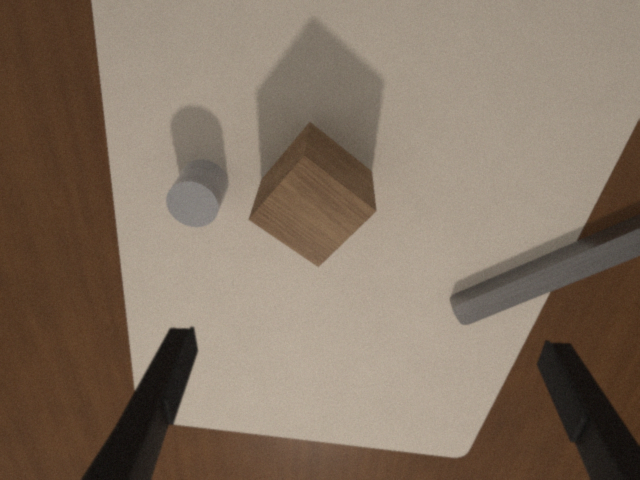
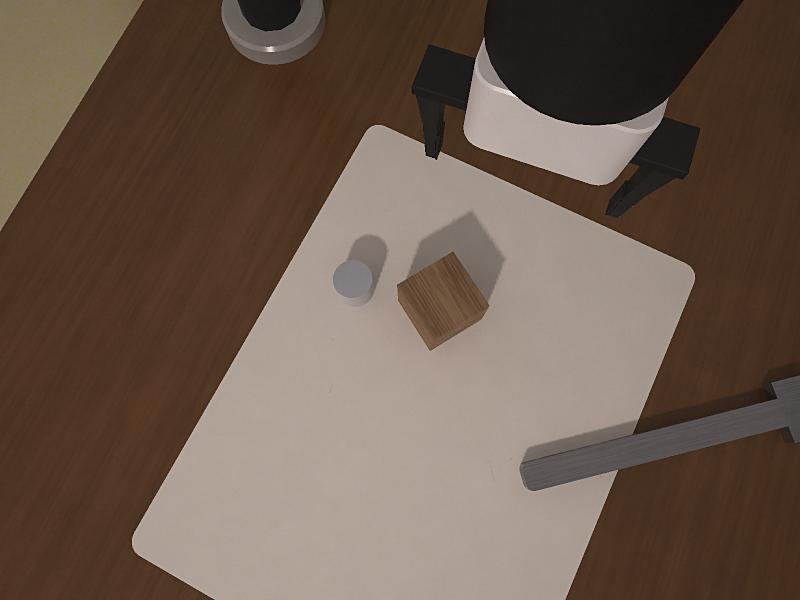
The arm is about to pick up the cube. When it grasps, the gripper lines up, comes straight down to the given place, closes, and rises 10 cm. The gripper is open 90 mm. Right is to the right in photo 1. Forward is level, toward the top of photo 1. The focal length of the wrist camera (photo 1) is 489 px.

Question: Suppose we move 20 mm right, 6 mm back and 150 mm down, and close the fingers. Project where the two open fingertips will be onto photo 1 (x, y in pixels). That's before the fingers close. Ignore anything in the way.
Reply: (306, 143) and (478, 148)

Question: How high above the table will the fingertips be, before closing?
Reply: 29 mm

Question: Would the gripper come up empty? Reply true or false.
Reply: true
